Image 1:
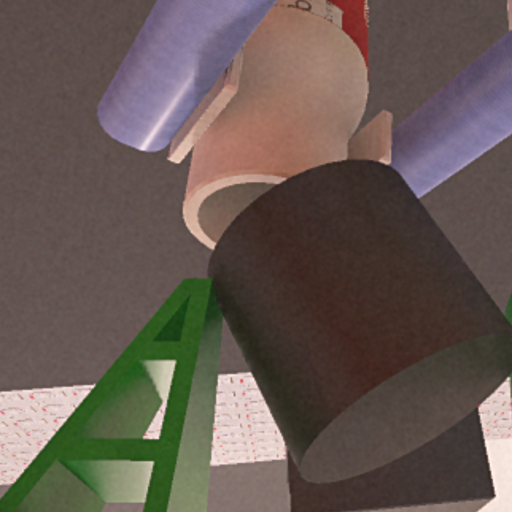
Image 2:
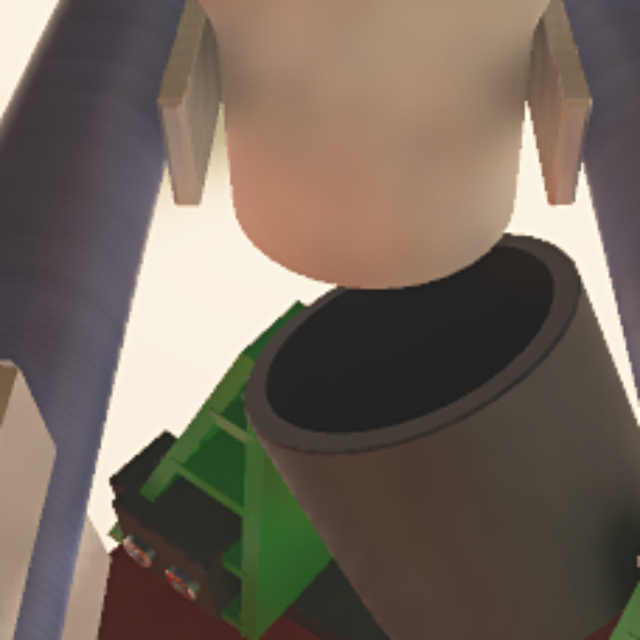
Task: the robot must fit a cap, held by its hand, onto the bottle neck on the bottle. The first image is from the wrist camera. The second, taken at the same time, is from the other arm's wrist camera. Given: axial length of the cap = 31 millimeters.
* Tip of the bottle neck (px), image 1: [264, 223]
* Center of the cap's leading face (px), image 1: [311, 240]
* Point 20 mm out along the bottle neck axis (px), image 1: [253, 331]
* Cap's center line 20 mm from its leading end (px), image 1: [375, 345]
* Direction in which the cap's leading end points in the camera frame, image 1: [-0.46, -0.73, 0.50]
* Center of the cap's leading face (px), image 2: [406, 330]
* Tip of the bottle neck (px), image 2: [373, 192]
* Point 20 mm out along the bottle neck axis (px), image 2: [373, 331]
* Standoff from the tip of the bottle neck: 8.0 mm
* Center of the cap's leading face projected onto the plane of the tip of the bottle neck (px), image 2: [408, 270]
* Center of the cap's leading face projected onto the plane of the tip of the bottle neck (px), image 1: [313, 197]
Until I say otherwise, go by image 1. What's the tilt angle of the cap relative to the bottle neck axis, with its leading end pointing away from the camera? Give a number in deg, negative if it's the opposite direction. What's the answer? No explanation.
4
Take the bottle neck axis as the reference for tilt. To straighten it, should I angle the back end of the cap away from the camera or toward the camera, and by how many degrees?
Away from the camera, 4 degrees
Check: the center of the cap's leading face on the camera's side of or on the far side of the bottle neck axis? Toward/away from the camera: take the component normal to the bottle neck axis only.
Camera's side
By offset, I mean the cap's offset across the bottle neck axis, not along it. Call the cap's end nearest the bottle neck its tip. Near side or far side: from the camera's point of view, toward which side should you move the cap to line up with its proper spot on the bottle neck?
Far side
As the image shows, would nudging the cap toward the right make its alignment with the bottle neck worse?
Yes
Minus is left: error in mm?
7.5 mm
